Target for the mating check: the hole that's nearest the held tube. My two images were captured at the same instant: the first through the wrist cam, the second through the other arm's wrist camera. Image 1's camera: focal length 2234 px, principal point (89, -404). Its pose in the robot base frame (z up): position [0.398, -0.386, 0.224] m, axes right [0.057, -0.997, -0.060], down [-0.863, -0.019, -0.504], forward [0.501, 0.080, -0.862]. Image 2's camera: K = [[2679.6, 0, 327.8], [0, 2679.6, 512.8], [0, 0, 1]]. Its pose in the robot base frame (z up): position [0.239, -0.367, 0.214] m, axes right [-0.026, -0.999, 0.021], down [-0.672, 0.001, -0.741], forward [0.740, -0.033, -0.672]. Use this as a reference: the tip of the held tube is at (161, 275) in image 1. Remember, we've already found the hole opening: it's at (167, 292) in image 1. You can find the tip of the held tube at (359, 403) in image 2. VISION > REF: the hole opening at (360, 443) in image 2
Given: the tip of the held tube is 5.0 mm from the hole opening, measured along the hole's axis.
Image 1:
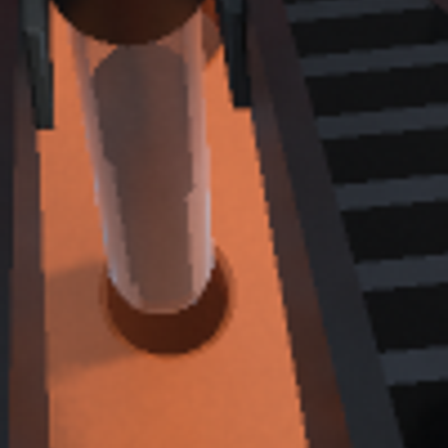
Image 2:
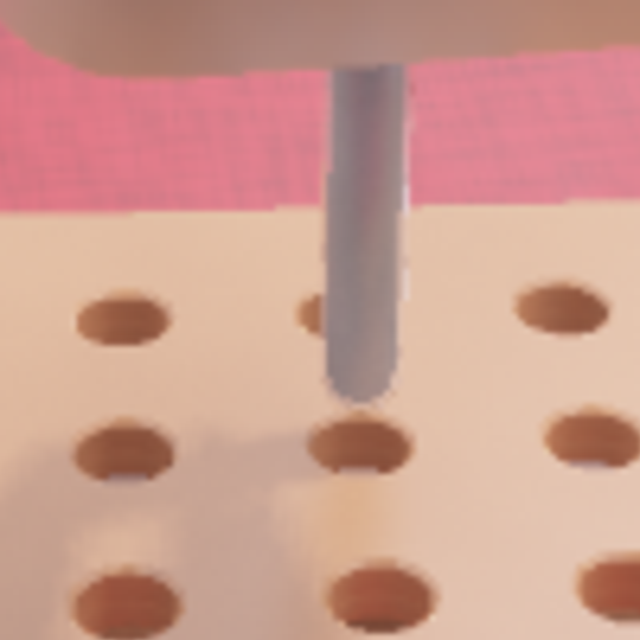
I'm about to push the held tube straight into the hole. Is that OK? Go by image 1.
Yes. It's lined up and straight, so push it straight in.
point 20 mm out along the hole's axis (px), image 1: (159, 208)
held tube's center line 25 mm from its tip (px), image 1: (149, 162)
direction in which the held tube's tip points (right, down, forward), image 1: [0.06, 0.56, 0.82]
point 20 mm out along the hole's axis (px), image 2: (366, 273)
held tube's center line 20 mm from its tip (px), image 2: (363, 229)
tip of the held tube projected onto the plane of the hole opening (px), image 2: (358, 444)
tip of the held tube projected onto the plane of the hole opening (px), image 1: (163, 294)
